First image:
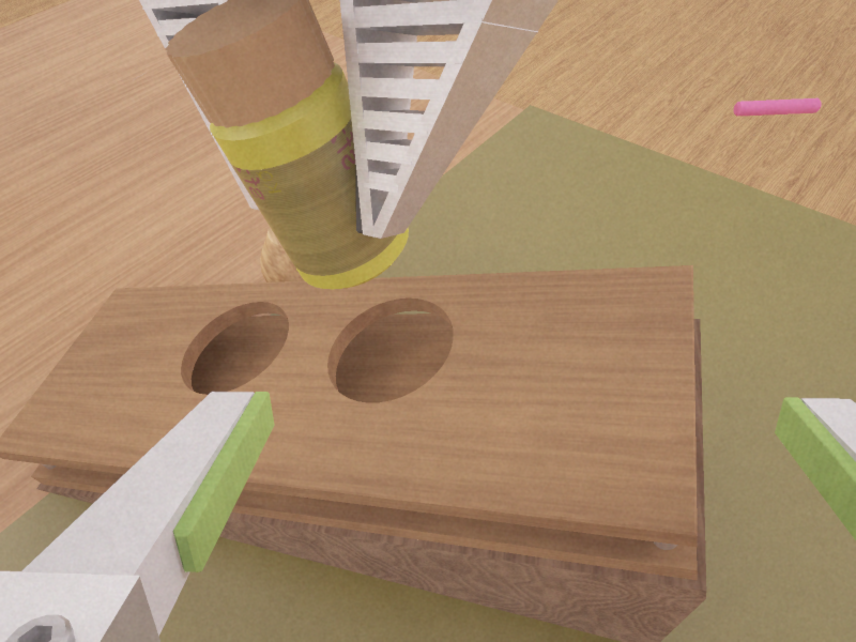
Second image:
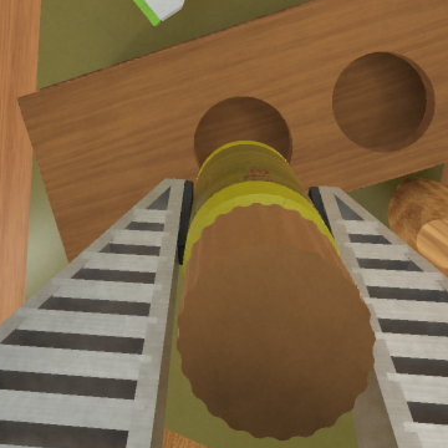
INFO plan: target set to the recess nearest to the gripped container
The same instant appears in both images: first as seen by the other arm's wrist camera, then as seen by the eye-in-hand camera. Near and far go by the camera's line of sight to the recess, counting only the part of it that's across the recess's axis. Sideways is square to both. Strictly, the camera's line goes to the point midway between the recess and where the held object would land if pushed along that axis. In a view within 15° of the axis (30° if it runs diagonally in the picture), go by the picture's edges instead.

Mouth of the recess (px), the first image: [389, 347]
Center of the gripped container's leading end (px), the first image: [356, 253]
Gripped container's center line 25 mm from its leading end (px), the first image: [306, 156]
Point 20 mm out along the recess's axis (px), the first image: [358, 291]
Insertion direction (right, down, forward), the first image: [0.30, 0.65, 0.69]
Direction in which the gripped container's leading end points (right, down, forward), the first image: [0.30, 0.66, 0.69]
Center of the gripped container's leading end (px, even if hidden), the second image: [245, 187]
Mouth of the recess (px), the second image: [242, 145]
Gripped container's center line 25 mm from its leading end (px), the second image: [254, 235]
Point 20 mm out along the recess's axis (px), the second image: [247, 163]
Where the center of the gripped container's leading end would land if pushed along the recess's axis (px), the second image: [239, 156]
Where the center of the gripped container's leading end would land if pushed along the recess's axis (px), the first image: [400, 337]

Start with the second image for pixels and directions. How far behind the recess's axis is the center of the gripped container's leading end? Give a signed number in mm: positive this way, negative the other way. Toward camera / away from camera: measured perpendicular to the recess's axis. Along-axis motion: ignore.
3.2

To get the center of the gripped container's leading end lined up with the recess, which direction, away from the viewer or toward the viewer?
Toward

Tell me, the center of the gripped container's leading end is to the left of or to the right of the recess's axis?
Left

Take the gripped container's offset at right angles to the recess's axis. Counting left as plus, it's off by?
1.9 mm

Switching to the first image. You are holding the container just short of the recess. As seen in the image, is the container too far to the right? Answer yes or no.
Yes
